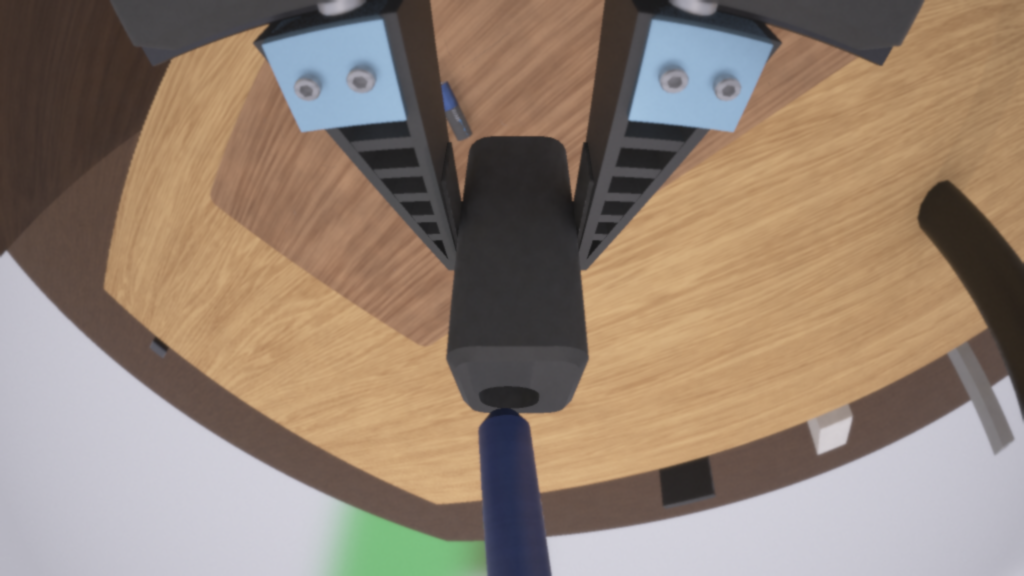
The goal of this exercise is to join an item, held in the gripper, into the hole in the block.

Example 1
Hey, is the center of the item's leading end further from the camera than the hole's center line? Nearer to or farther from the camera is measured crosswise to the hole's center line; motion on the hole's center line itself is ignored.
yes
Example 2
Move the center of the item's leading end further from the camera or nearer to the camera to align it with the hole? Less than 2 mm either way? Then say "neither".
nearer
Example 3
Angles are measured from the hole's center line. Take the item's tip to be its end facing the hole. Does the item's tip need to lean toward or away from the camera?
It needs to lean toward the camera.
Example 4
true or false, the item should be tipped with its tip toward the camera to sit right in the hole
true
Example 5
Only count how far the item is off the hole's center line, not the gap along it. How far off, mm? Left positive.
1.3 mm
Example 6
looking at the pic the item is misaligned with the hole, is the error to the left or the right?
to the left
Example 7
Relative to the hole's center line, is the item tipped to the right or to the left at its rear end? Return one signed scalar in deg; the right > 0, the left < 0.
5
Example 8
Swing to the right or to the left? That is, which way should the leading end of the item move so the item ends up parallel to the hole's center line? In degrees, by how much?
right, 5°
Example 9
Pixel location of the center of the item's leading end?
[503, 419]
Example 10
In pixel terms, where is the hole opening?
[509, 398]
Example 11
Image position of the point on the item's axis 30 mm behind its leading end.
[516, 547]
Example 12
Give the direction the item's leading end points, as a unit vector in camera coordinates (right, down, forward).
[-0.10, -0.61, 0.78]
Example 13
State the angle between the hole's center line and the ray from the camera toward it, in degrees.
73°
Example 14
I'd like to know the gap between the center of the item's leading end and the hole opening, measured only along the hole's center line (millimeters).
3.5 mm
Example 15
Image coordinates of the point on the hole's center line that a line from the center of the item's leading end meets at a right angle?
[509, 413]
